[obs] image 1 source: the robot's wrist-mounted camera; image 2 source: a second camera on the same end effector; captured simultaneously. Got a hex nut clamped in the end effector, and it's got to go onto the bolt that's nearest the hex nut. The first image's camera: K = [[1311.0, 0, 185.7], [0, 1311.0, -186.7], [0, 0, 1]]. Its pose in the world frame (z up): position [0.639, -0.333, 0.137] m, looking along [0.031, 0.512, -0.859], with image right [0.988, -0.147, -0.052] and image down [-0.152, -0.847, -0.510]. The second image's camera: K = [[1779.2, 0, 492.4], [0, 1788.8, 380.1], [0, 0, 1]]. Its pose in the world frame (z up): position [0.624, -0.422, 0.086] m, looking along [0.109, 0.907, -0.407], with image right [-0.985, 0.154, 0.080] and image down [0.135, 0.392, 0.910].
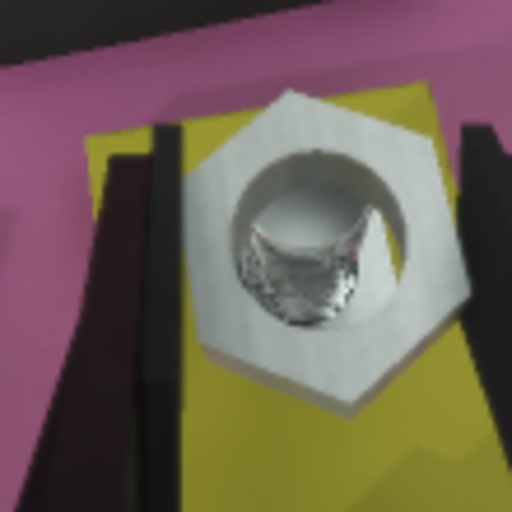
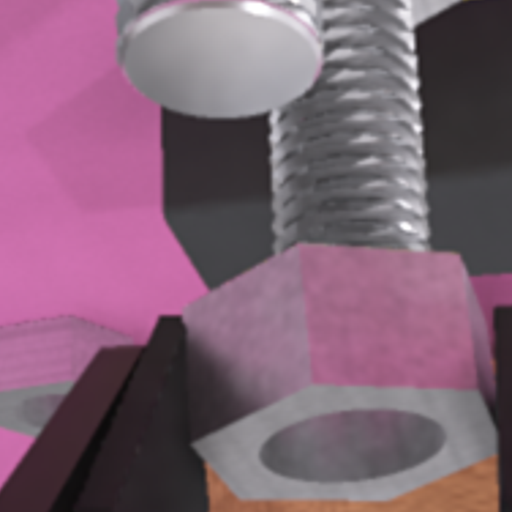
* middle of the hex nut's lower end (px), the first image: x=320, y=267
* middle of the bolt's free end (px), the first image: x=305, y=180
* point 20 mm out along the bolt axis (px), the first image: x=312, y=103
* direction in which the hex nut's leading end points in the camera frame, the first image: [0.10, 0.51, 0.85]
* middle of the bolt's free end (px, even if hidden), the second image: x=356, y=321
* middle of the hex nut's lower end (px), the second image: x=338, y=312
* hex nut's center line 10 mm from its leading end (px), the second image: x=352, y=444
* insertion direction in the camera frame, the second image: [-0.08, -0.91, 0.41]
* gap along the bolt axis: 3.0 mm
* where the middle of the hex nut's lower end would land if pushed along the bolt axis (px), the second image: x=336, y=274
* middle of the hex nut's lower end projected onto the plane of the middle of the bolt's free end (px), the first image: x=319, y=275
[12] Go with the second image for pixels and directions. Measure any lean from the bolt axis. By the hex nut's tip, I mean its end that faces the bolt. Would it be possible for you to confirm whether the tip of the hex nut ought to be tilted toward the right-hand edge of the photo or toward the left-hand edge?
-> It ought to be tilted toward the right-hand edge.
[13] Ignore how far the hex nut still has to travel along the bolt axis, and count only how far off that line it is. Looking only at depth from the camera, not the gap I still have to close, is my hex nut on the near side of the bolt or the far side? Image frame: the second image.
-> It's on the near side.
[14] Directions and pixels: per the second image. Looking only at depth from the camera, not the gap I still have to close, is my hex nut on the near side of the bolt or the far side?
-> It's on the near side.
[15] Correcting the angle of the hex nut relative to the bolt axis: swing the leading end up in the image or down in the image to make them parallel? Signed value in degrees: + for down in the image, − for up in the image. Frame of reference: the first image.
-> 0
